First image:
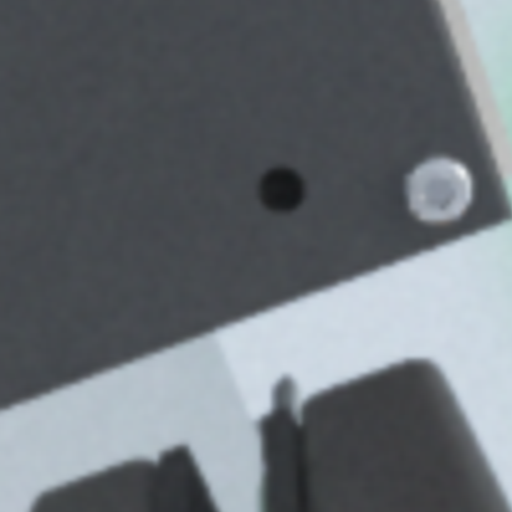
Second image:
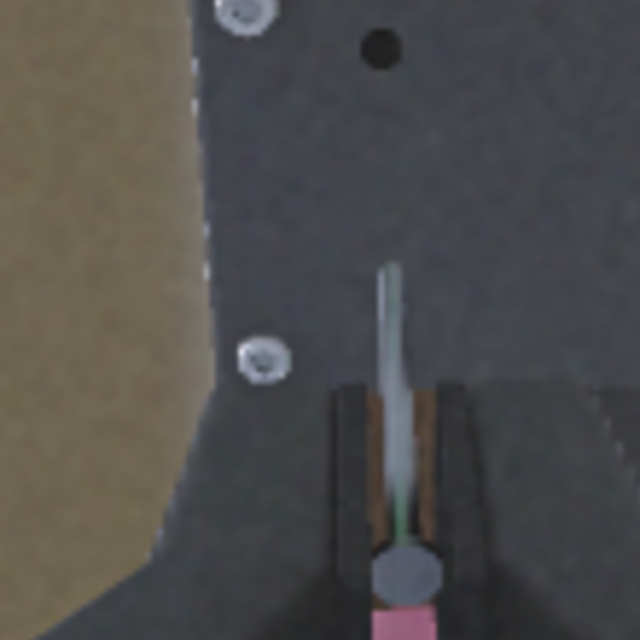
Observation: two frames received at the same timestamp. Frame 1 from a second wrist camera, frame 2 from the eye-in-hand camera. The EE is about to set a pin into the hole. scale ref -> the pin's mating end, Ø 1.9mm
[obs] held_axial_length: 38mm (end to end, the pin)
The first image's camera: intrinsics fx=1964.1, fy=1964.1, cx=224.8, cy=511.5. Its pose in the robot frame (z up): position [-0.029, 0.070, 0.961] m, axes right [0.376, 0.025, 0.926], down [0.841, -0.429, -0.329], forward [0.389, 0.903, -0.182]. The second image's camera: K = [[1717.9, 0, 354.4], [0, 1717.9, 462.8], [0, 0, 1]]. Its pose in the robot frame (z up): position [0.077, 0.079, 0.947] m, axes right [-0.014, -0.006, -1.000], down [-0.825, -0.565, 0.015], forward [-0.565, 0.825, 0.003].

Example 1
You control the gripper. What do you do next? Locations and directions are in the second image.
It's lined up and straight, so guide it straight in.
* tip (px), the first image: x=286, y=375
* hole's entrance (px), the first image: x=281, y=190
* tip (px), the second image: x=390, y=259
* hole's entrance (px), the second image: x=381, y=49
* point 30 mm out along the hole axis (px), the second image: x=388, y=183
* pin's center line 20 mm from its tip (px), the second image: x=397, y=402
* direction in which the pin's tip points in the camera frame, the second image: [-0.01, -0.56, 0.83]
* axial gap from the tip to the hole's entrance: 43.8 mm
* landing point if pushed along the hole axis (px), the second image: x=379, y=46
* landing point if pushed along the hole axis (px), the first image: x=285, y=192
